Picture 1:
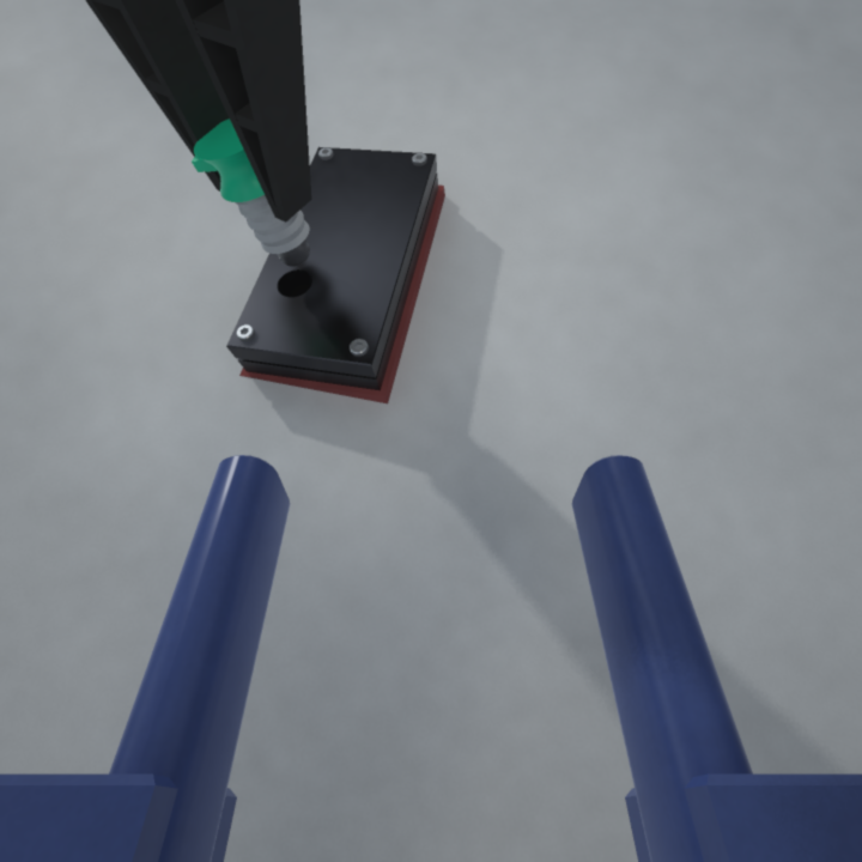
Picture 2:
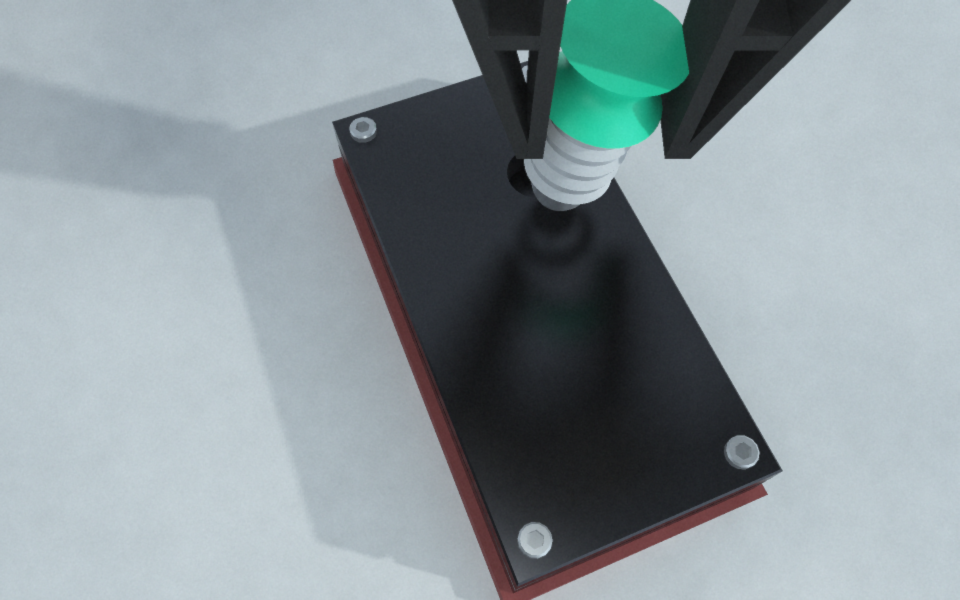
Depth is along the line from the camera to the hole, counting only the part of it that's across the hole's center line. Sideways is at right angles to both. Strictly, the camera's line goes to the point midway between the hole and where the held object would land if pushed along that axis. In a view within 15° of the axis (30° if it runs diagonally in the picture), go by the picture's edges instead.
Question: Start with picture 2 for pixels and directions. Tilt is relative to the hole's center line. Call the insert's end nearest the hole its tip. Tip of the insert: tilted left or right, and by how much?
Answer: Left by 9°
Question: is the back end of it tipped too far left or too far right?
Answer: right
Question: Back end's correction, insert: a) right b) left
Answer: b
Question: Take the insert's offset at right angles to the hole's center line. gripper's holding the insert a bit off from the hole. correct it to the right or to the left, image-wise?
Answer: to the left
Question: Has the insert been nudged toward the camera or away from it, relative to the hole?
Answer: Toward it
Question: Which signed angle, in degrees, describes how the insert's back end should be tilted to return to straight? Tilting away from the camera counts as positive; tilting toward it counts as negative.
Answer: -2°
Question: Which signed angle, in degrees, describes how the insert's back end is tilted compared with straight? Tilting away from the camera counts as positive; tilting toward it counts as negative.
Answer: +2°
